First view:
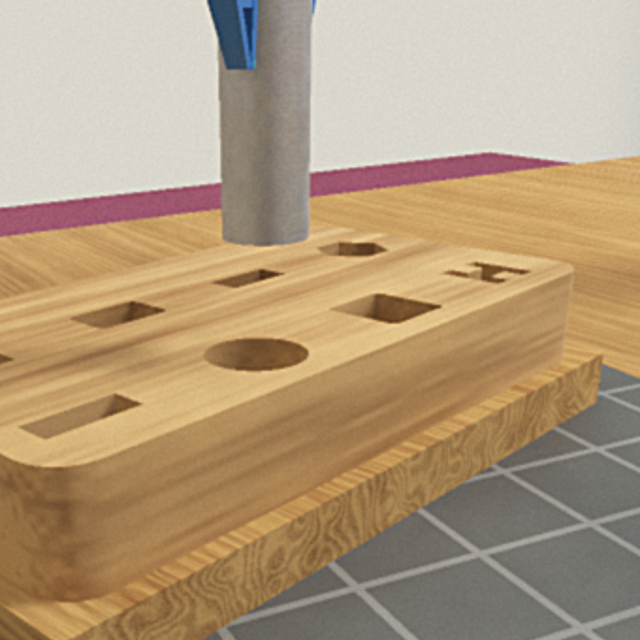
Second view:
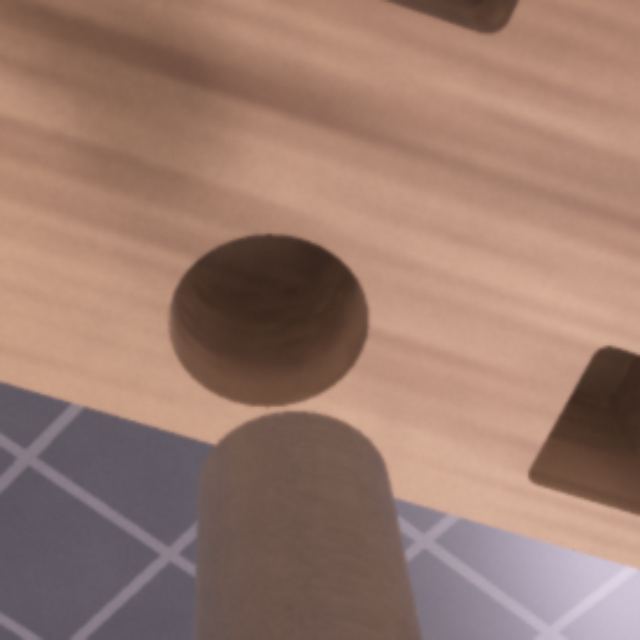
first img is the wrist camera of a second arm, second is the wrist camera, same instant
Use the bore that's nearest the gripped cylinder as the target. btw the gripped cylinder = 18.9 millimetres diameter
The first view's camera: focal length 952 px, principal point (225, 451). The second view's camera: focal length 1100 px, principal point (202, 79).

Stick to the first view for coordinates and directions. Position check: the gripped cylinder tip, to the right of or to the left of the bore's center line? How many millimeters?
2.3 mm right
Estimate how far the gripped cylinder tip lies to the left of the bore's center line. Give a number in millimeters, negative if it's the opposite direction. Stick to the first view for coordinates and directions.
-2.3
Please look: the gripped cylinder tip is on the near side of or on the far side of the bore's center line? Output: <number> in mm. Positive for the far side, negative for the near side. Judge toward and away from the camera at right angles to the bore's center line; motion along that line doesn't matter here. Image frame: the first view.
+0.5
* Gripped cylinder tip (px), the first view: (265, 236)
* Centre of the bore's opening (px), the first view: (256, 353)
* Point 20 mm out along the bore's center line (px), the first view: (255, 267)
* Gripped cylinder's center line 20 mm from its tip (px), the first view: (264, 140)
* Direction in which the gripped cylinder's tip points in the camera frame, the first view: [0.02, 0.91, 0.41]
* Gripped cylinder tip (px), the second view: (293, 490)
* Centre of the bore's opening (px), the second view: (268, 323)
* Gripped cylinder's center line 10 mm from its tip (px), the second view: (300, 568)
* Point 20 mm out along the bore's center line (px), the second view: (276, 431)
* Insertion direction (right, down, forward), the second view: [0.01, -0.35, 0.94]
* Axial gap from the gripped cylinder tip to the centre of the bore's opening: 26.4 mm
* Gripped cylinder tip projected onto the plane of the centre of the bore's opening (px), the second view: (280, 337)
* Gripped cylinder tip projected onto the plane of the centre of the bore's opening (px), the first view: (266, 352)
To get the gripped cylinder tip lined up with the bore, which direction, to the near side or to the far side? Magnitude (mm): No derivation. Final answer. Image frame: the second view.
2.0 mm to the near side
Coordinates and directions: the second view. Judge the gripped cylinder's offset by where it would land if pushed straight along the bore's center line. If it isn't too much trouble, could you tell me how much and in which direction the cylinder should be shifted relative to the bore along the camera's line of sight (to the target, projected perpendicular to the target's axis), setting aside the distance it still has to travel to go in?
2.0 mm toward the camera
